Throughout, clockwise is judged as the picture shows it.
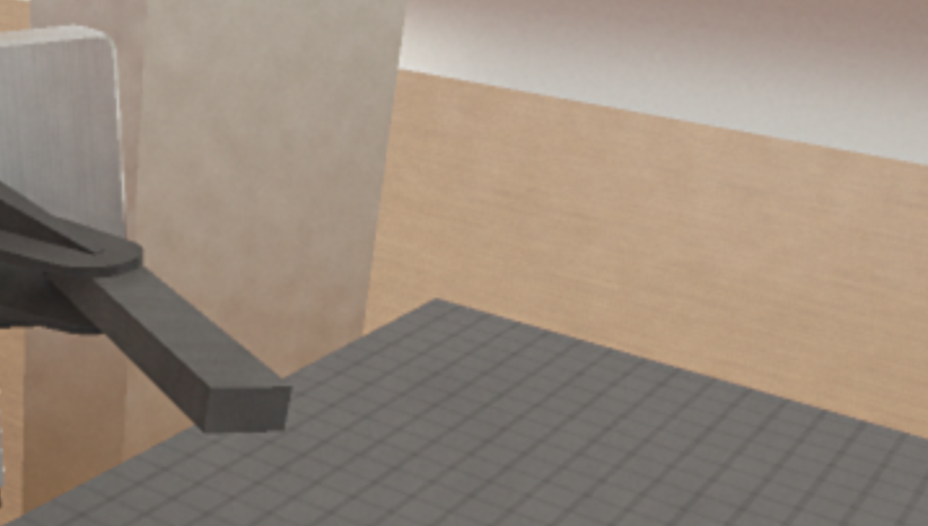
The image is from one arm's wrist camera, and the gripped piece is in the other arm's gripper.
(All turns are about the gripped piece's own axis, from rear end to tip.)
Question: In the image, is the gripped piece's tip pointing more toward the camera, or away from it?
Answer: Toward
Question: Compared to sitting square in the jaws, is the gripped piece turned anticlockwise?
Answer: No
